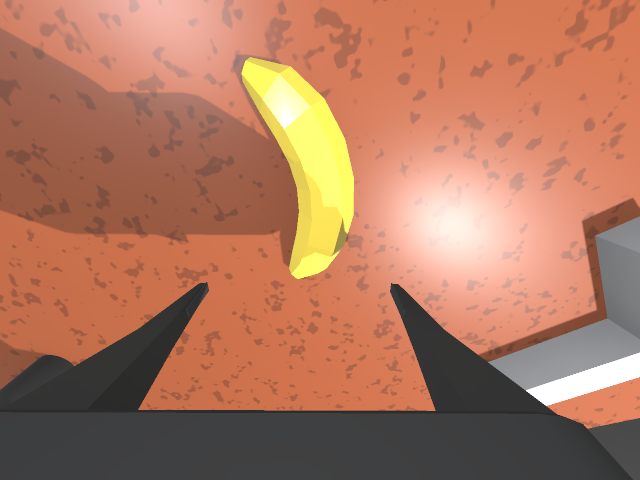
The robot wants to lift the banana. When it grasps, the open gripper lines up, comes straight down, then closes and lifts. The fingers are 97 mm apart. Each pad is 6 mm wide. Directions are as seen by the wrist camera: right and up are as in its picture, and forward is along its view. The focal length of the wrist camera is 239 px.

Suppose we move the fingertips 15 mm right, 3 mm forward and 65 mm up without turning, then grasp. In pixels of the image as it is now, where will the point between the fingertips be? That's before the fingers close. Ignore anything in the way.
[327, 165]

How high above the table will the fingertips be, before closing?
6 mm

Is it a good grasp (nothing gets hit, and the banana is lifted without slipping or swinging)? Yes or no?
Yes

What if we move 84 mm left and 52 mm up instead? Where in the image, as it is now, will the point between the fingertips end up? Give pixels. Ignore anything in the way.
[142, 188]

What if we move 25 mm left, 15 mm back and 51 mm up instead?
[243, 184]

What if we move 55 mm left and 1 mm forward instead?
[198, 286]

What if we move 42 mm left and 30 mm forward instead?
[239, 277]
